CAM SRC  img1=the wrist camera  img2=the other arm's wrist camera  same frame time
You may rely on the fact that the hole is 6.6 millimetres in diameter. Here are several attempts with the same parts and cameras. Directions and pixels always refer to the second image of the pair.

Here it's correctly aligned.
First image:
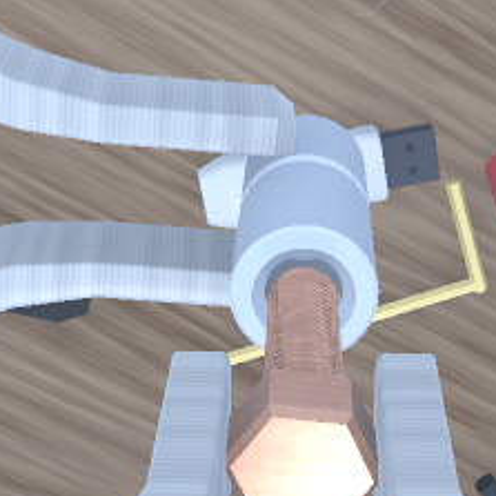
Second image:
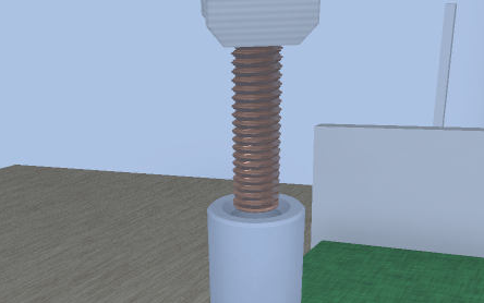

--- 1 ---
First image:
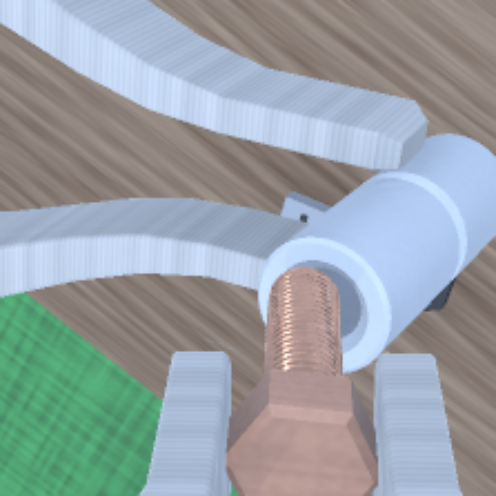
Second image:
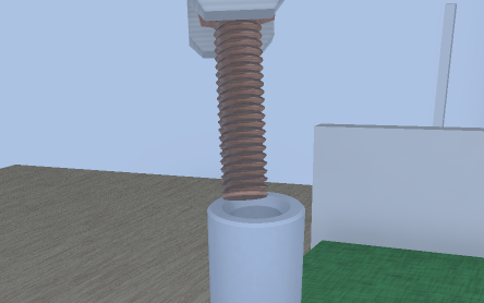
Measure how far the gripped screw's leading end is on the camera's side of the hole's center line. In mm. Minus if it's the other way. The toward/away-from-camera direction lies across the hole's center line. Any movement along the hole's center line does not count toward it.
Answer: 1

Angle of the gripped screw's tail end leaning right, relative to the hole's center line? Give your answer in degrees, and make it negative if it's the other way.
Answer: -2.7
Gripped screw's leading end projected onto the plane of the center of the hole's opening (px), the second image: (245, 209)

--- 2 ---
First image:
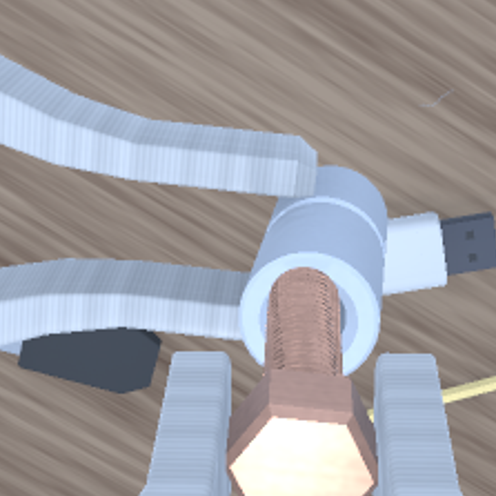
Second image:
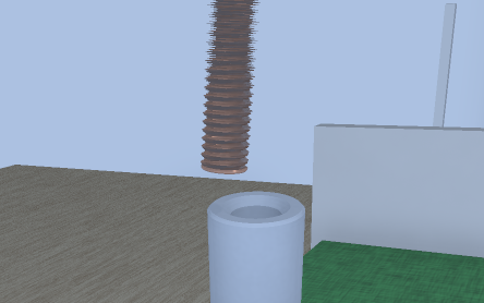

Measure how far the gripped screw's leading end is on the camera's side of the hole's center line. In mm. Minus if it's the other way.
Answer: 0

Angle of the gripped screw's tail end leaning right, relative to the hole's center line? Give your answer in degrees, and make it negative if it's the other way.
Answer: 4.6
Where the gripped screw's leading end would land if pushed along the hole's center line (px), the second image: (224, 207)
